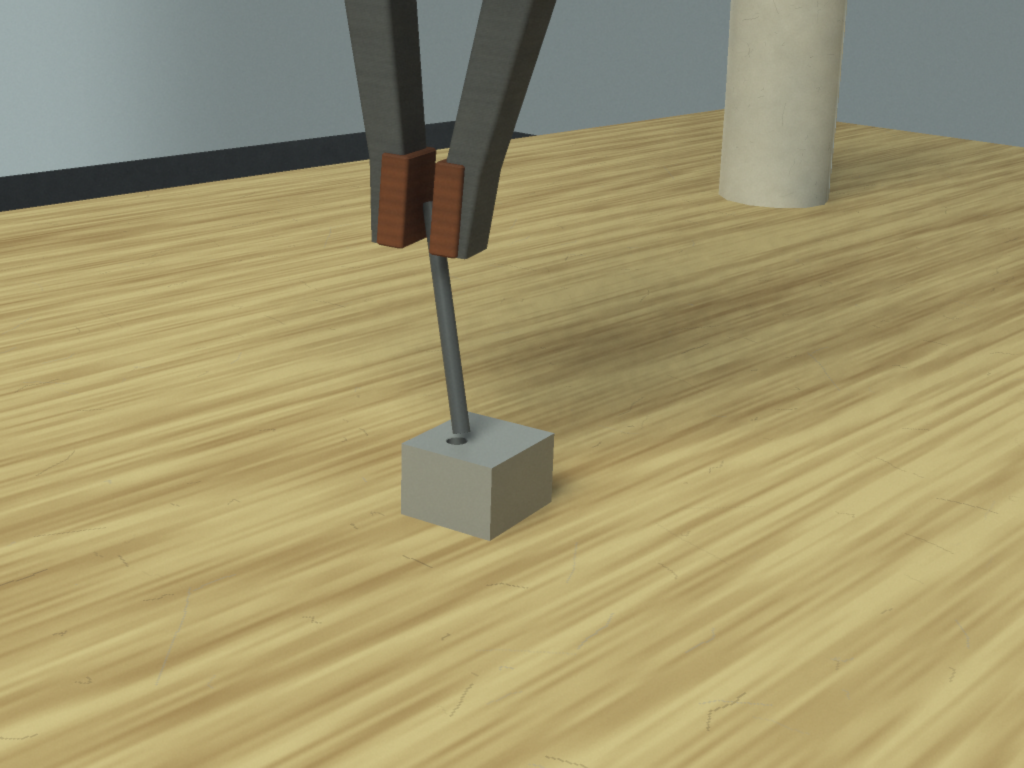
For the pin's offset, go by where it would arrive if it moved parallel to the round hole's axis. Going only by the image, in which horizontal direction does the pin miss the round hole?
Rightward

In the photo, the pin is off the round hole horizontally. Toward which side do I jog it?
The left side

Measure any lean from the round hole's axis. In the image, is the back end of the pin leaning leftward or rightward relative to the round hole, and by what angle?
Leftward, 9°

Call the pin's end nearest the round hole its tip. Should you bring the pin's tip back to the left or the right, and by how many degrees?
The left, 9°

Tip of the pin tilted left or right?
Right

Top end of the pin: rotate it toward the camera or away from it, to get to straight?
Toward

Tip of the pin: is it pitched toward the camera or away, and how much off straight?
Toward, 21°

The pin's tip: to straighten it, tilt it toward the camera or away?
Away, by 21°.
